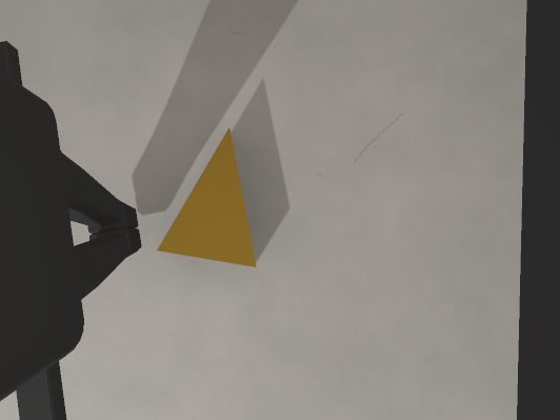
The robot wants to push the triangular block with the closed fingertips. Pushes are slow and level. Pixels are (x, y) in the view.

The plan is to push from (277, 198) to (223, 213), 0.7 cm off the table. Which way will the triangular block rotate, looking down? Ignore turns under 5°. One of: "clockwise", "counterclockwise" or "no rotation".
no rotation
